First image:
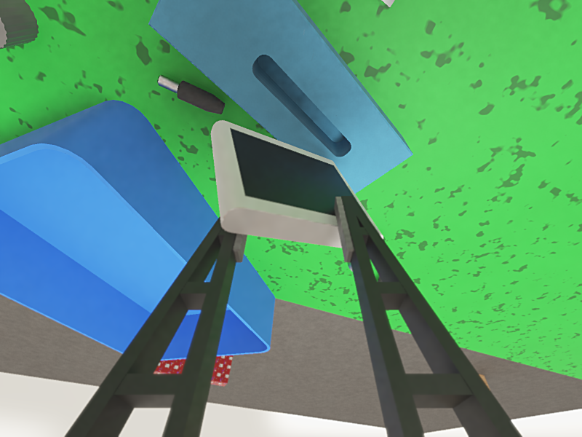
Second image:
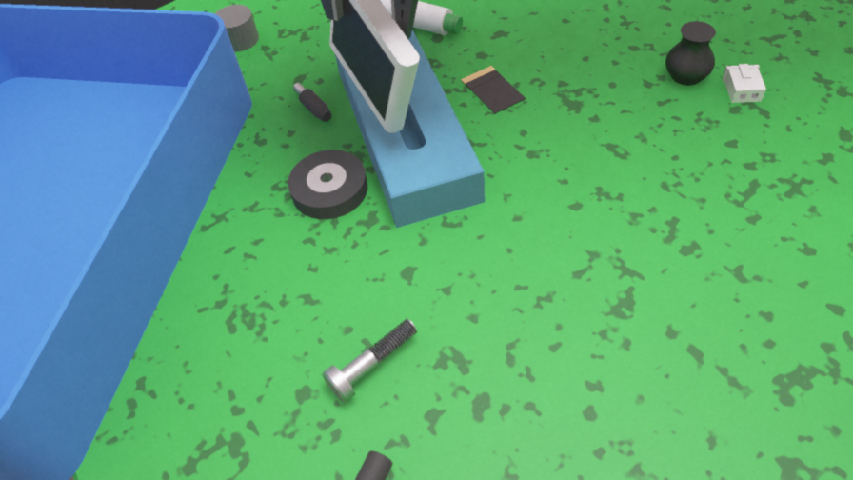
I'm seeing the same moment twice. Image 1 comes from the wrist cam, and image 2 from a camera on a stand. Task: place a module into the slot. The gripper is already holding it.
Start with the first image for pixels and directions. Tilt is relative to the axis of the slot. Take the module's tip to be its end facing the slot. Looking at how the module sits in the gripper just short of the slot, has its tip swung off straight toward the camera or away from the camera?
Its tip has swung 2.1° toward the camera.

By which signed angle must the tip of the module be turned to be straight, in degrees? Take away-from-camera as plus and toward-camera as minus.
+2.1°

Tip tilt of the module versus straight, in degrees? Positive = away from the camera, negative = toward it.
-2.1°

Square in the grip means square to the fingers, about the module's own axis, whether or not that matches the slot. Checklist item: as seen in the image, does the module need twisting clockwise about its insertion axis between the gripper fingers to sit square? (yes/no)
No

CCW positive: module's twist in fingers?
-29.6°

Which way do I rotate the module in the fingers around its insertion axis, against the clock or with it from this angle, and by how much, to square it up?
Against the clock, 29.6°

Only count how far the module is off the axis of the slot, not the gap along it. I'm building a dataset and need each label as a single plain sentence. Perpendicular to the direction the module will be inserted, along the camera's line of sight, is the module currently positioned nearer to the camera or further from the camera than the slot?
It is positioned further from the camera.

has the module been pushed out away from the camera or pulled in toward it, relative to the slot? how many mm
pushed out away from the camera, 11.2 mm

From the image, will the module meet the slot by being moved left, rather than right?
No

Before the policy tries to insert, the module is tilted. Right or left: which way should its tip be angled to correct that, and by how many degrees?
Right, 18.6 degrees

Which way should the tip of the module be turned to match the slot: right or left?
Right

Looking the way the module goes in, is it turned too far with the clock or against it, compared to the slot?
Against it

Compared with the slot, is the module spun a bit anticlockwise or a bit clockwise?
anticlockwise
